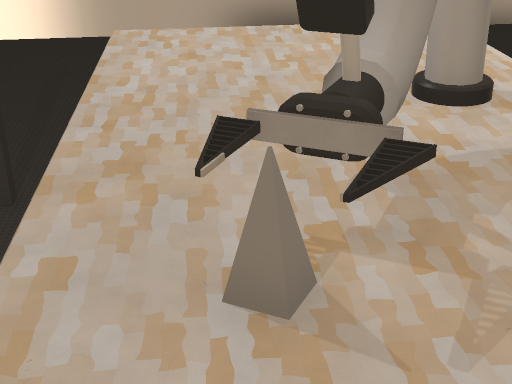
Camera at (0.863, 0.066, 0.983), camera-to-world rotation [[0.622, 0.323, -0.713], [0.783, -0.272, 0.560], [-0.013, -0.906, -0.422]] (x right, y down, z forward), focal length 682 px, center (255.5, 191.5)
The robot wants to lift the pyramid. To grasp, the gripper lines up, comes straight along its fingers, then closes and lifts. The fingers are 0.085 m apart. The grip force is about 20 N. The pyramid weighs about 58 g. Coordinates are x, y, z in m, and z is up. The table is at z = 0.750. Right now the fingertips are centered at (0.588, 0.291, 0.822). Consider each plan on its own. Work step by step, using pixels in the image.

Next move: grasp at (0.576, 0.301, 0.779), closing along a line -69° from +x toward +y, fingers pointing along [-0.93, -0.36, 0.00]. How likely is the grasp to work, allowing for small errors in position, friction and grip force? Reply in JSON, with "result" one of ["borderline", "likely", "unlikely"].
Open fingertips: (233, 267) and (301, 209)
Their height above the table: 0.029 m
Way in: clear.
The fingers overlap it by 0.026 m from their tips.
Width at the pads: 0.031 m
Once gripped, the pads press on it about 15° from head-on.
Weight: about 58 g
Center of mass: (270, 256)
The pads can hold that.
Answer: {"result": "likely"}

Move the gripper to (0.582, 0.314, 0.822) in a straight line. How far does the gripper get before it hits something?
Path of the gripper's tip: (268, 185) to (292, 171)
Height above the table: 0.072 m to 0.072 m
Nothing is in the way.
Answer: All the way
